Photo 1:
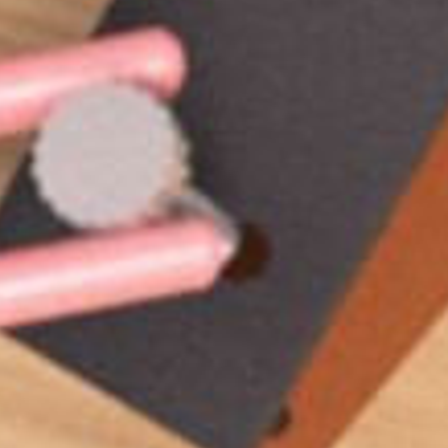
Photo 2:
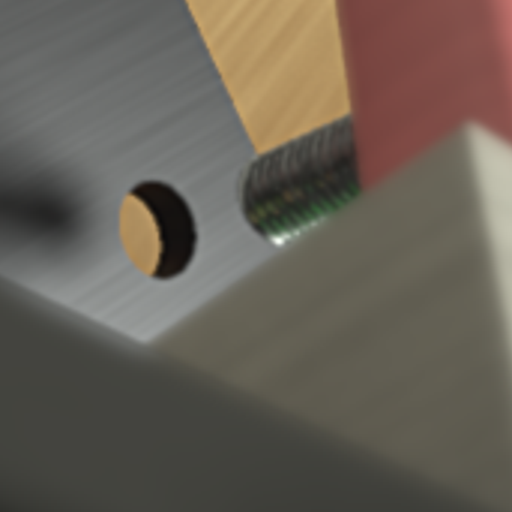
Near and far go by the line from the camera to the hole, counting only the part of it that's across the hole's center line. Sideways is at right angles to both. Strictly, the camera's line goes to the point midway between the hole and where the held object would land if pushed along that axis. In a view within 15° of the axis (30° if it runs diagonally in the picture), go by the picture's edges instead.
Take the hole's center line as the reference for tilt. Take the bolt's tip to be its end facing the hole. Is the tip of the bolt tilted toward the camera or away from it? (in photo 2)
away

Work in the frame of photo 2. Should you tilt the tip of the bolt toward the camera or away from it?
toward

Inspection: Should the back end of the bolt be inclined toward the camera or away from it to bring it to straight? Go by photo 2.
The back end should be inclined 5° away from the camera.

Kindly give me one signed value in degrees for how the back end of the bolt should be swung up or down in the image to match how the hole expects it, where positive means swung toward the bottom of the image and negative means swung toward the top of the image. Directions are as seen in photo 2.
+4°

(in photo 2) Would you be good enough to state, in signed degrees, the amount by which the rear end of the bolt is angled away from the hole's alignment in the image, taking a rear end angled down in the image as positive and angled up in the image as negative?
-4°

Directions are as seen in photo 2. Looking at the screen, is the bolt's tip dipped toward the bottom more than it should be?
Yes
